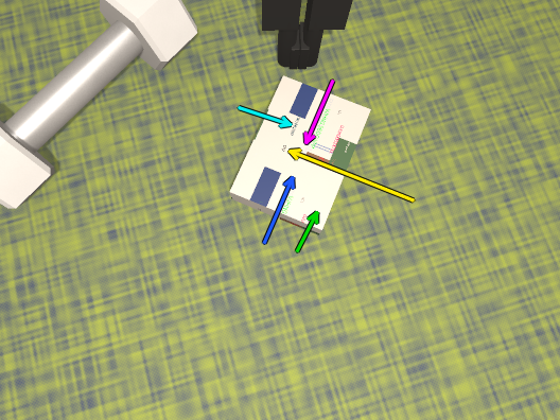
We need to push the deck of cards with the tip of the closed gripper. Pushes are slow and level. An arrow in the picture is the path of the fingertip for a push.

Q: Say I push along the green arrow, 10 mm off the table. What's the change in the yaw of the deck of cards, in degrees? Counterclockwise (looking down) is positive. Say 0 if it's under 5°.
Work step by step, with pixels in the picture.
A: The push goes from [297, 250] to [316, 213].
In the picture, it goes mostly up.
The center of mass is at [300, 154].
The push's line passes right of the center of mass.
Pushing up, right of the center of mass, turns it counterclockwise.
Answer: 14
